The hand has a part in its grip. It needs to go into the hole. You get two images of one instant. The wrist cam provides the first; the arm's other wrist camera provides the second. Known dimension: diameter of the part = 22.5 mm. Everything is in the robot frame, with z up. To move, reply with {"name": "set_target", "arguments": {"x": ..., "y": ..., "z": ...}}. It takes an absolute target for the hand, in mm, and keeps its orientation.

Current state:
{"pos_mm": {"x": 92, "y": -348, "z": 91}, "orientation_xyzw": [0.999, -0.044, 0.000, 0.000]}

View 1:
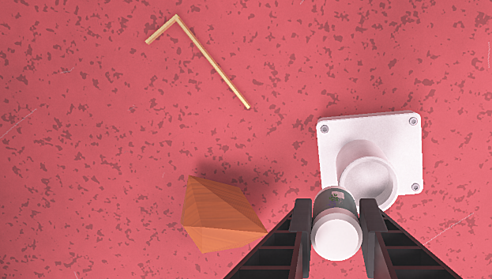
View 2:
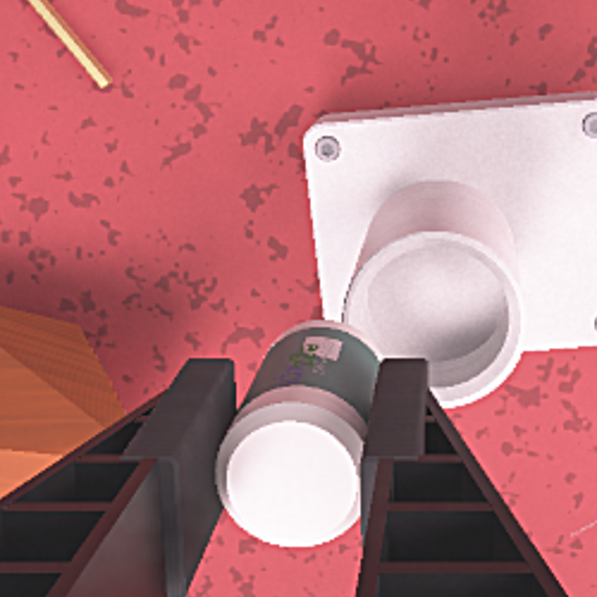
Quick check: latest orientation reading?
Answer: [0.999, -0.044, 0.000, 0.000]
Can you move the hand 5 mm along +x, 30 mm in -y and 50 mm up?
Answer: {"name": "set_target", "arguments": {"x": 97, "y": -378, "z": 141}}
